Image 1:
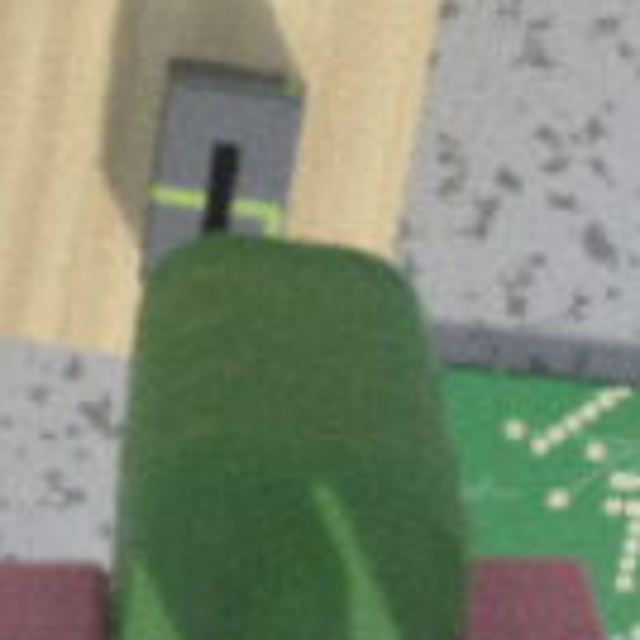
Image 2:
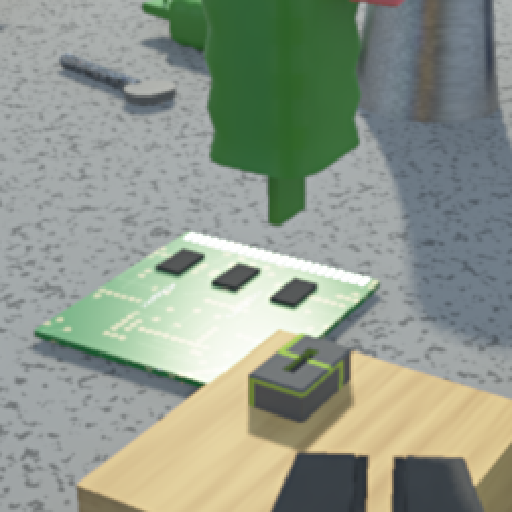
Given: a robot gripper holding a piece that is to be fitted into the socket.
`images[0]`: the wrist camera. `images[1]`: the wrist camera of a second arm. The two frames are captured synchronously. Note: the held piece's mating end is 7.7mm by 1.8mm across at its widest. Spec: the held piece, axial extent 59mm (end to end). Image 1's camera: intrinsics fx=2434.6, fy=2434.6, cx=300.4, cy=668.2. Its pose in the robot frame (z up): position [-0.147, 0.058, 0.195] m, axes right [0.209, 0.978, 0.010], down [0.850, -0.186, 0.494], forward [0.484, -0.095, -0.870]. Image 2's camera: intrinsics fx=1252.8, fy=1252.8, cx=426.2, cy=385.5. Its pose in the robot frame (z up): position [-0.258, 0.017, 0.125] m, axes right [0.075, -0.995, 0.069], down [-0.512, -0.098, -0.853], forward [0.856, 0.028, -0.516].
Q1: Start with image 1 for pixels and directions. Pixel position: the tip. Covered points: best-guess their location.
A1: (265, 339)

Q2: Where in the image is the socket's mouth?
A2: (220, 196)

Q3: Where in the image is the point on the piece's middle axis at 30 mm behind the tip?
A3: (279, 546)

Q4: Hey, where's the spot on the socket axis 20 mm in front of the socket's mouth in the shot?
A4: (214, 297)

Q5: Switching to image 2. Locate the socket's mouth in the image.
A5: (301, 360)

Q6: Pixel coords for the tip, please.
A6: (287, 216)

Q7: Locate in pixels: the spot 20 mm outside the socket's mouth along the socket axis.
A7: (303, 242)

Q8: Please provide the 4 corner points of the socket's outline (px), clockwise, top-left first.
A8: (282, 369), (308, 347), (319, 351), (293, 373)

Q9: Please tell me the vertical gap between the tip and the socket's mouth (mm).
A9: 22.6 mm

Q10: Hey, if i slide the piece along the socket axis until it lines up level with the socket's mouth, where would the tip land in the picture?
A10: (285, 350)

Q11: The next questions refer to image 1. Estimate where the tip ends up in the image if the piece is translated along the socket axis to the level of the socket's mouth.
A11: (266, 221)

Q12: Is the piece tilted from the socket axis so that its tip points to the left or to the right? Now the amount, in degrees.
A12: left, 1.5°

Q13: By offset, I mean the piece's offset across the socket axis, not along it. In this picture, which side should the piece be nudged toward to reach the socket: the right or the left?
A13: It should be nudged toward the left.

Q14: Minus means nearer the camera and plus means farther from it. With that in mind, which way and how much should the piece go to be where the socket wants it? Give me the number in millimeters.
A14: -1.7 mm

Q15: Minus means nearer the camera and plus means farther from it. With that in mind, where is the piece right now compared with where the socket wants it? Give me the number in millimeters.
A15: +1.7 mm
